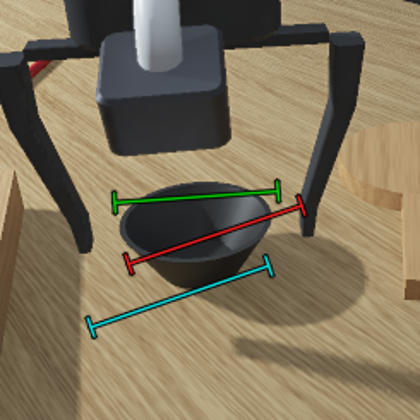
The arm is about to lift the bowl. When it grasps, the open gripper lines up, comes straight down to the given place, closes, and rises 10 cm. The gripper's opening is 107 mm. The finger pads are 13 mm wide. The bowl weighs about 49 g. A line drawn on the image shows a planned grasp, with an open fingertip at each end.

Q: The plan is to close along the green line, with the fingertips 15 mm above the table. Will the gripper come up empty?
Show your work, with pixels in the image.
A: Open fingertips: (114, 202) and (277, 191)
Way in: clear.
Between the pads: nothing. They close 5 mm to the side of it.
Answer: Yes
